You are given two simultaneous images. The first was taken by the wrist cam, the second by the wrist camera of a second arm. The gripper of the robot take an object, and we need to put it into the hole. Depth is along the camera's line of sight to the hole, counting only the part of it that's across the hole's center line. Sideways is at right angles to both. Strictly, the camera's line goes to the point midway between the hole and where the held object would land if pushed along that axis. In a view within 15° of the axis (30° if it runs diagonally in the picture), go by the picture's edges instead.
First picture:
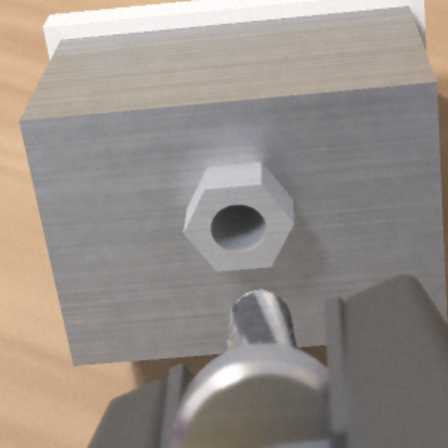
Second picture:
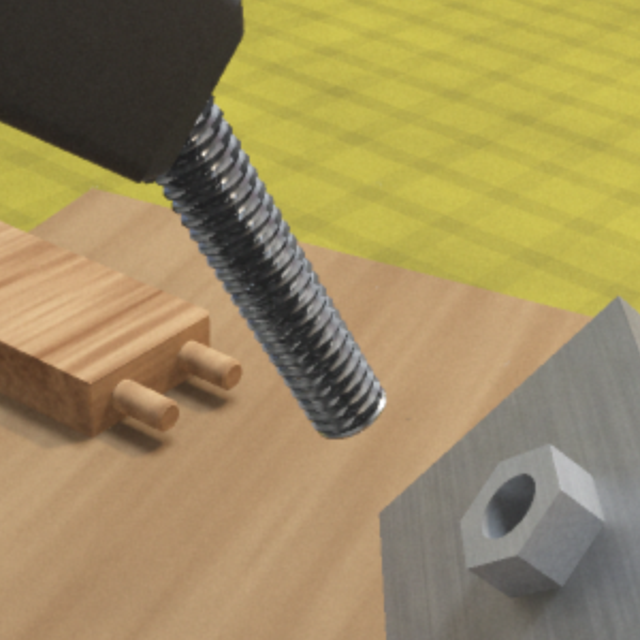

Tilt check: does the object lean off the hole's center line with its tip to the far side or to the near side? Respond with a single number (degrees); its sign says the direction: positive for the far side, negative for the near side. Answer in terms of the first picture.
24

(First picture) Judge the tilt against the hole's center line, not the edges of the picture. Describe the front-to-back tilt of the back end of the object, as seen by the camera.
Leaning toward the camera

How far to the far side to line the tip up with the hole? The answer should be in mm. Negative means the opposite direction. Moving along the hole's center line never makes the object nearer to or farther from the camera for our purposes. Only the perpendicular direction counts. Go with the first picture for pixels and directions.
0
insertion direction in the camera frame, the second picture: [0.74, 0.49, 0.47]
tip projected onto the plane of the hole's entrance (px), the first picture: (261, 226)

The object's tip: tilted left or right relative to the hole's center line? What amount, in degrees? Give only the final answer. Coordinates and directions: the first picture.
0°
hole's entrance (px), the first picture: (238, 228)
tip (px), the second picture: (351, 413)
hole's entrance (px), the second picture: (508, 506)
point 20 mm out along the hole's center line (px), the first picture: (234, 310)
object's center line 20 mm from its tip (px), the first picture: (261, 361)
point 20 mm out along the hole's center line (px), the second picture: (369, 406)
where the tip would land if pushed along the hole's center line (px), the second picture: (511, 526)
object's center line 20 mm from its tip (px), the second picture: (252, 251)
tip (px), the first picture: (260, 319)
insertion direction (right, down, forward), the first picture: [0.00, -0.40, 0.91]

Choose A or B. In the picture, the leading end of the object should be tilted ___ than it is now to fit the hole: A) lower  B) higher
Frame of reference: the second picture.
B
